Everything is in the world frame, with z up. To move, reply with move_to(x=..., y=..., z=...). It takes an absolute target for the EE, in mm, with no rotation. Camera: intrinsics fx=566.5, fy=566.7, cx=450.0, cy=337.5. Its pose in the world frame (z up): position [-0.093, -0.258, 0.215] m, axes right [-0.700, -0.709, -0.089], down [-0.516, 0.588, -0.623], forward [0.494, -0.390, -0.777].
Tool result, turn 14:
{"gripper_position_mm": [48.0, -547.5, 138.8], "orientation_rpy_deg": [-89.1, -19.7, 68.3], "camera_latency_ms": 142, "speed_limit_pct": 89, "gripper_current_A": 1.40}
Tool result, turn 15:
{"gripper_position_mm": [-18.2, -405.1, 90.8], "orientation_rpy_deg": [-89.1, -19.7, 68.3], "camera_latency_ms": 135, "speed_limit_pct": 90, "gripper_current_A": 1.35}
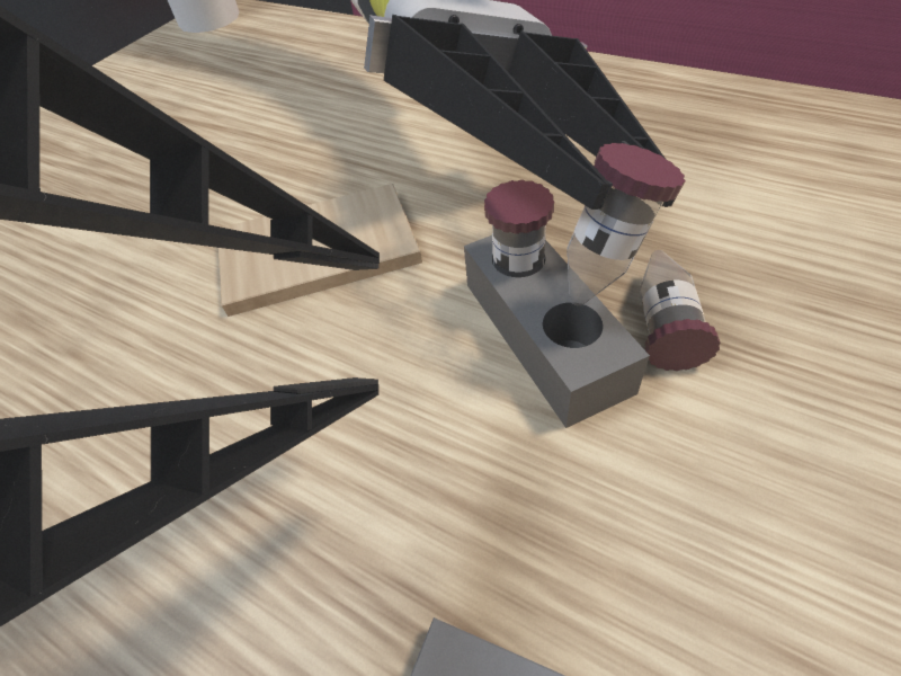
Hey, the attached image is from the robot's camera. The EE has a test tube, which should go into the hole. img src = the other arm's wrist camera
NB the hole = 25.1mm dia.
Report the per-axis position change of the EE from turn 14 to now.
[-66.2, 142.4, -48.0]
